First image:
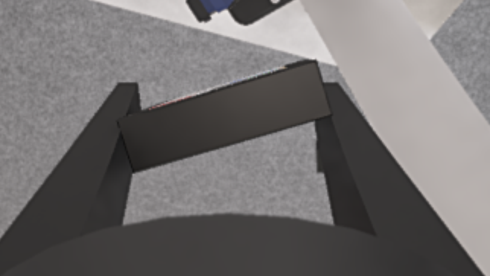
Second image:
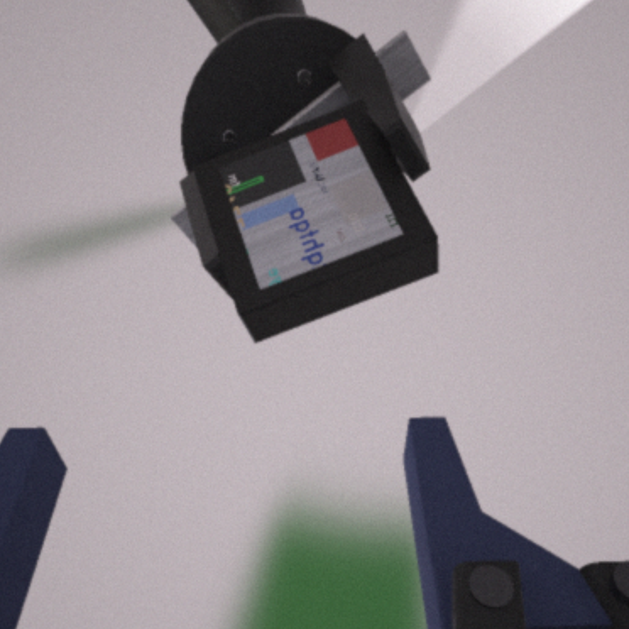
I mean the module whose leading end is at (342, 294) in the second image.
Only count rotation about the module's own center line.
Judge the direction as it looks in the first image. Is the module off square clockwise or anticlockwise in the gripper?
Anticlockwise
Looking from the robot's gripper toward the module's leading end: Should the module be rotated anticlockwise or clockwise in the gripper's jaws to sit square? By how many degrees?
Clockwise, 17°
